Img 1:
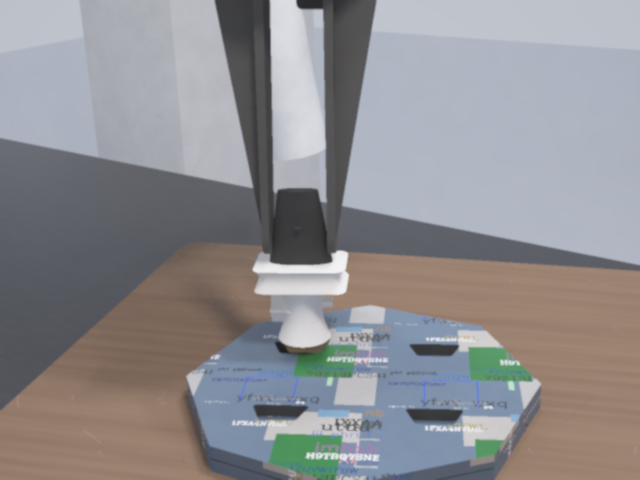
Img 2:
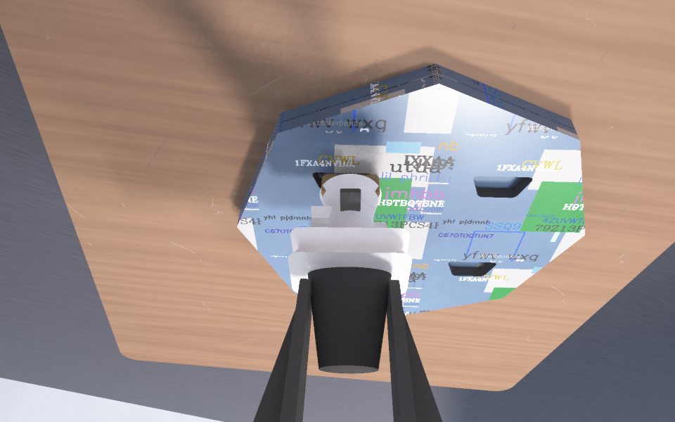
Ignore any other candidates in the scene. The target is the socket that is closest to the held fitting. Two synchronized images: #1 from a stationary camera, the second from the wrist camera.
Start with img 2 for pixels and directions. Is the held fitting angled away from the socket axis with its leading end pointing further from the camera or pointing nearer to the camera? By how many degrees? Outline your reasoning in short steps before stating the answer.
If it were straight, the held fitting would be seen about 46° from end-on
It's seen about 46° from end-on
Its back end leans 46 - 46 = 0°
So: 0 deg
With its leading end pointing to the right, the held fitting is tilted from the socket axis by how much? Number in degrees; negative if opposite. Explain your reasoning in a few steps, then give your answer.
Leading end at [350, 183]
50 mm back along its center line: [349, 298]
If it were straight, that would be at [349, 298]
The difference has a component of 0.0 px to the right
At about 3.17 px/mm, that's 0.0 / 3.17 = 0.0 mm
Its back end leans asin(0.0 / 50) = 0° that way
So: 0
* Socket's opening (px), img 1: [297, 347]
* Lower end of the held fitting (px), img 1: [305, 347]
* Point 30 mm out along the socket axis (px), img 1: [294, 285]
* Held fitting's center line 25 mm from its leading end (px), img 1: [302, 295]
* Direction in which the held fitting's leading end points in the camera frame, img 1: [0.04, 0.93, 0.35]
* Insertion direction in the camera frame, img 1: [0.04, 0.93, 0.35]
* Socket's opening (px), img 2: [341, 183]
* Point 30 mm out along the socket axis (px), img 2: [340, 247]
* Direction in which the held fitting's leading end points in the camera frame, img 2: [0.02, -0.76, 0.65]
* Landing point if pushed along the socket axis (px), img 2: [350, 183]
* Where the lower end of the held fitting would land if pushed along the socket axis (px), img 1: [305, 347]
